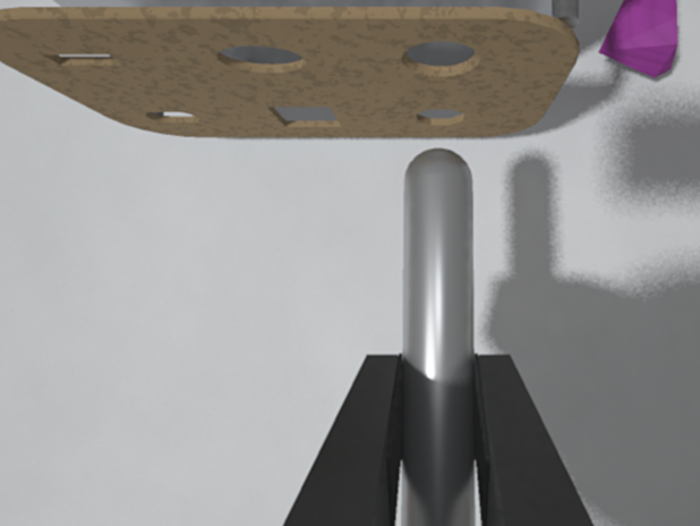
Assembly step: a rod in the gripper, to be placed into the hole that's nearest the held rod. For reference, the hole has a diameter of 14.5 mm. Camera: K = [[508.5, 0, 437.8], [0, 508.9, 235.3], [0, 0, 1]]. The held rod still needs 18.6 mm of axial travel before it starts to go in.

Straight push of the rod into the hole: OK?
No. Move the rod 1.2 mm toward the viewer. Then guide it straight in.
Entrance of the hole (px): (440,60)
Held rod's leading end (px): (438,149)
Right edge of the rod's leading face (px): (445,149)
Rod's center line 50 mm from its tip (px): (438,399)
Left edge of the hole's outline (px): (405,60)
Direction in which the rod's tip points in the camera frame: [0.00, -0.99, 0.10]
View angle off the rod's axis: 74 deg
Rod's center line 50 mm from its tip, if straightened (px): (438,399)
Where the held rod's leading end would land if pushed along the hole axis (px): (438,62)
